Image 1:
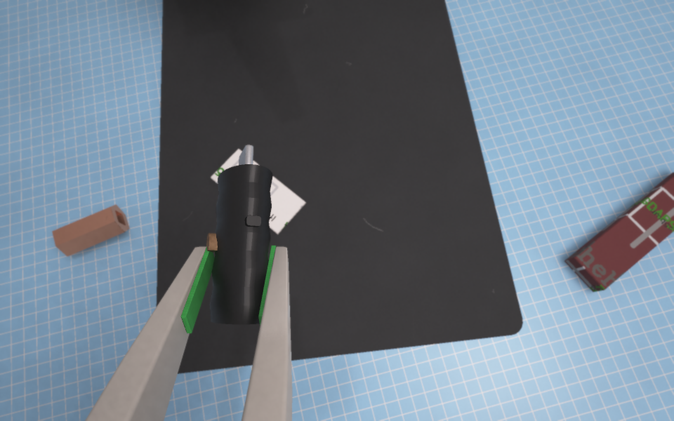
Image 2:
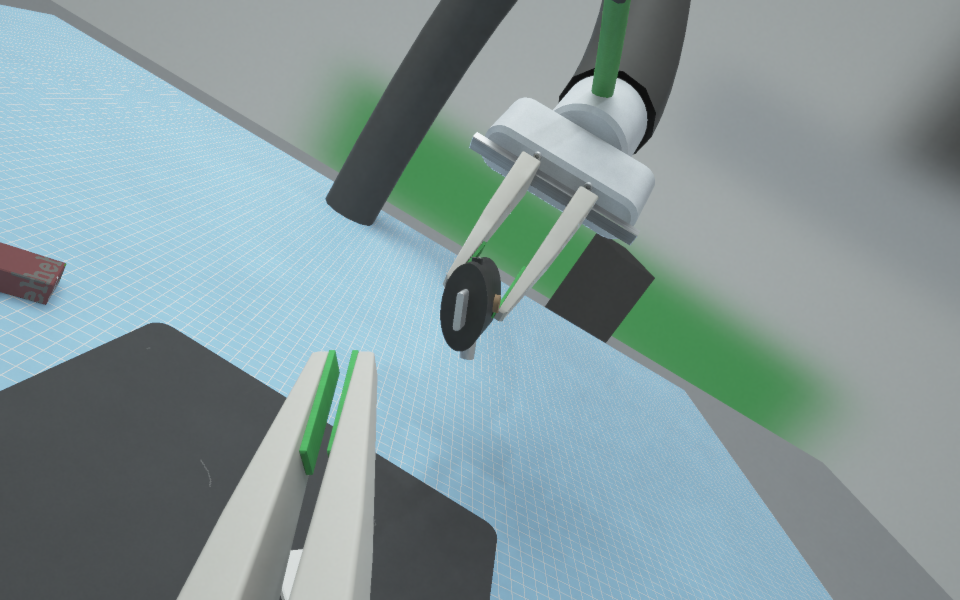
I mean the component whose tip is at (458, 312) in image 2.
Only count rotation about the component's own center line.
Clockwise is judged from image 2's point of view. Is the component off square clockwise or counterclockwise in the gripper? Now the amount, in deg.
23° counterclockwise
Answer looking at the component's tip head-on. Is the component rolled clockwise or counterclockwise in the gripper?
counterclockwise
